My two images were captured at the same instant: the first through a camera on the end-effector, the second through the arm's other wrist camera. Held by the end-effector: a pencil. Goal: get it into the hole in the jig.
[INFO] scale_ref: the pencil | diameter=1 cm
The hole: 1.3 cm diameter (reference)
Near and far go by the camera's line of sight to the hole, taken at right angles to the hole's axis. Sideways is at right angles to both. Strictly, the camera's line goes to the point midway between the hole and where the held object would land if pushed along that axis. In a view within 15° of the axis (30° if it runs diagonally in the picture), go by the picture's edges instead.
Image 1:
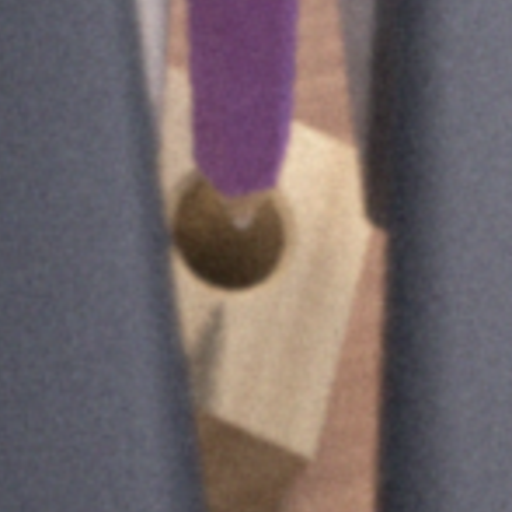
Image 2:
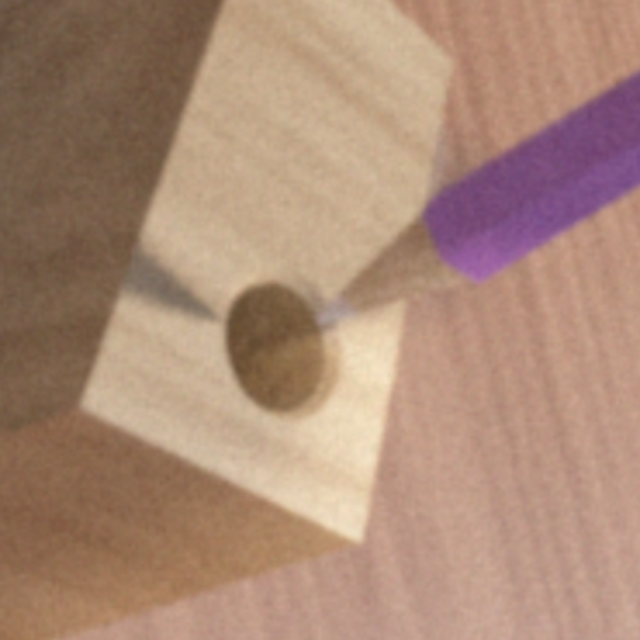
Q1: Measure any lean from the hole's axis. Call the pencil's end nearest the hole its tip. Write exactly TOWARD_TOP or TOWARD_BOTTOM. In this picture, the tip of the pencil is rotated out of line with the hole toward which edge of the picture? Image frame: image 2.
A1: TOWARD_BOTTOM

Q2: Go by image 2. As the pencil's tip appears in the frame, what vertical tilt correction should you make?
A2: Tip tilted up

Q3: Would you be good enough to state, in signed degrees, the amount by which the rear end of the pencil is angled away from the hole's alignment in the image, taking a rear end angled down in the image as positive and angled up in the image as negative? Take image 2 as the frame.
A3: -12°

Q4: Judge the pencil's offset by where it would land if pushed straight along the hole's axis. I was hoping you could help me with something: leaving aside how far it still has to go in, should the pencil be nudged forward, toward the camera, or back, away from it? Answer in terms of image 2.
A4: back

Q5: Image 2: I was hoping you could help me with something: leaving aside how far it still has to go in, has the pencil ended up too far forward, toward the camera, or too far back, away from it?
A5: forward

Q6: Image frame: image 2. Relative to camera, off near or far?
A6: Near

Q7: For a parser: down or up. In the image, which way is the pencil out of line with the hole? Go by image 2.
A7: up

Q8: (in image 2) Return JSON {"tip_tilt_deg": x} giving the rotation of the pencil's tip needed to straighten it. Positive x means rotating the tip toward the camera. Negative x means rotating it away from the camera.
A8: {"tip_tilt_deg": -5}

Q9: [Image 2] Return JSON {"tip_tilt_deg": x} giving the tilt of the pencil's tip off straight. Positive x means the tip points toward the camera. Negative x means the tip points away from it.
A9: {"tip_tilt_deg": 5}
